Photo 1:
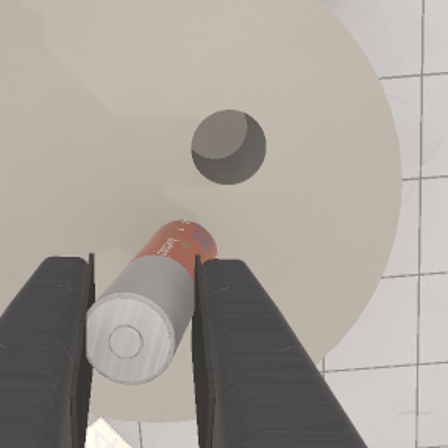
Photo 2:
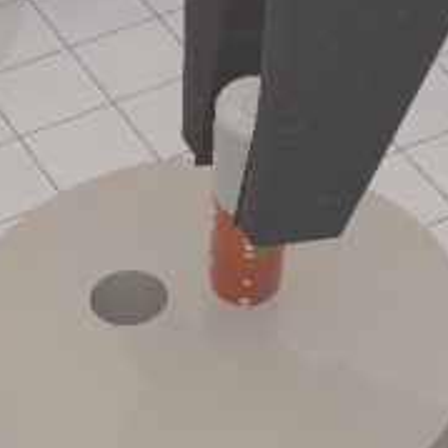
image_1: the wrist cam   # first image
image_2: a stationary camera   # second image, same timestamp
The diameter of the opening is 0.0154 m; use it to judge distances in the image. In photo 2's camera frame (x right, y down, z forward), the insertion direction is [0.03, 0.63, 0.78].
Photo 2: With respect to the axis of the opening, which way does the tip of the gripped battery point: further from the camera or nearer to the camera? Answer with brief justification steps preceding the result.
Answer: Tip at [245, 276]
10 mm back along its center line: [247, 246]
If it were straight, that would be at [243, 238]
The difference has a component of 7.3 px nearer to the camera
At about 3.64 px/mm, that's 7.3 / 3.64 = 2.0 mm
Its rear end leans asin(2.0 / 10) = 12° that way, so its tip points further from the camera
=> Further
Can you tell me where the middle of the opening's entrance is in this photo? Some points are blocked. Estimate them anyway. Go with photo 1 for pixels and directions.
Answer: [228, 147]
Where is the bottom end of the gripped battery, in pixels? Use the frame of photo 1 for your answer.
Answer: [183, 253]
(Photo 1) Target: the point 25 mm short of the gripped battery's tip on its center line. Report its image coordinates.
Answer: [159, 289]
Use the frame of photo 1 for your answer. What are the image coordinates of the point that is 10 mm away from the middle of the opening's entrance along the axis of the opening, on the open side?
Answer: [233, 155]
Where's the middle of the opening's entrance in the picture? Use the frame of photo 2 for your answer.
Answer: [128, 297]
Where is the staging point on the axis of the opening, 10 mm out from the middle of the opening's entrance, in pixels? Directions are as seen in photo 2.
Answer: [124, 260]
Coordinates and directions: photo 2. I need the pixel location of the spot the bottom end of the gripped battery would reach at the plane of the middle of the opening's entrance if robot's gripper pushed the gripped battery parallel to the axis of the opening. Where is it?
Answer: [245, 294]
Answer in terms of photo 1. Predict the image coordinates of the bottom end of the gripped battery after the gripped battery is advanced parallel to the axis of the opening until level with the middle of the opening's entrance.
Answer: [182, 247]
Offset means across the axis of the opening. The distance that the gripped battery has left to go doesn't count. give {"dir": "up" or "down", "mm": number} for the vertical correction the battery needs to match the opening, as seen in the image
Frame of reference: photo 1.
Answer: {"dir": "up", "mm": 21.0}
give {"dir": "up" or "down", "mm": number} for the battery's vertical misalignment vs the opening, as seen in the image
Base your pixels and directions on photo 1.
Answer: {"dir": "down", "mm": 21.0}
